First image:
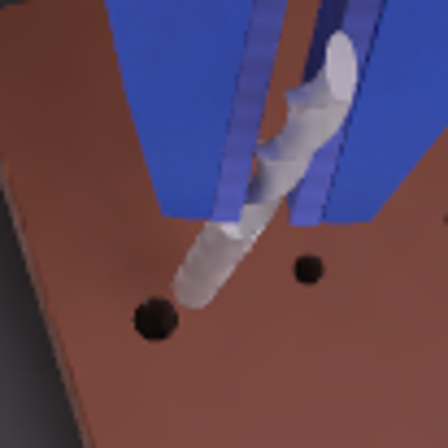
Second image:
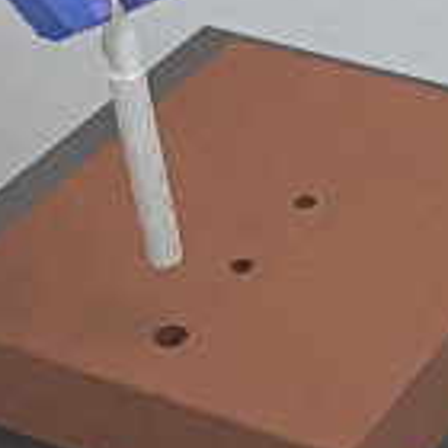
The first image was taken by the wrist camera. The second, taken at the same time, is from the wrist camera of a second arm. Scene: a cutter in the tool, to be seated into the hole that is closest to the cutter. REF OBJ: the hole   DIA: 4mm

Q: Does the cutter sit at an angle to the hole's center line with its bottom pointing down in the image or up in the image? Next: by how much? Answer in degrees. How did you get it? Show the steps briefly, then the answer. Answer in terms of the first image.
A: Bottom at [193, 287]
30 mm back along its center line: [265, 179]
If it were straight, that would be at [246, 231]
The difference has a component of 52.9 px up in the image
At about 15.79 px/mm, that's 52.9 / 15.79 = 3.4 mm
Its tail end leans asin(3.4 / 30) = 7° that way, so its bottom points down in the image
=> 7° down
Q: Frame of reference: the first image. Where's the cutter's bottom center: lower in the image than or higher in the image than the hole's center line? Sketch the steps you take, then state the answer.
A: Bottom at [193, 287], hole at [155, 319]
Gap along the axis ≈ 8.0 mm
Pushed straight in, it lands at [183, 297]
Its miss has a component of 21.6 px up in the image
Scale that way ≈ 11.47 px/mm
Offset = 21.6 / 11.47 = 1.9 mm
=> Higher
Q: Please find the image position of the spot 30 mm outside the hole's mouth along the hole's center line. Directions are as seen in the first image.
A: [194, 276]
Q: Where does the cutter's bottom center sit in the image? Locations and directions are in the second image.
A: [166, 261]
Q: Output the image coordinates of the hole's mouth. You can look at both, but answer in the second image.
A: [170, 336]
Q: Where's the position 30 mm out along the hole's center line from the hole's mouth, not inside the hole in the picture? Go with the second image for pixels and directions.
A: [124, 99]
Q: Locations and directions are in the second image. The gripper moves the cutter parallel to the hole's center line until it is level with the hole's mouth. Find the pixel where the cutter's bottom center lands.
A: [177, 318]
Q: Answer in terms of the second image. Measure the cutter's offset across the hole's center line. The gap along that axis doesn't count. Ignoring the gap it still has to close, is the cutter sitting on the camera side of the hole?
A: No
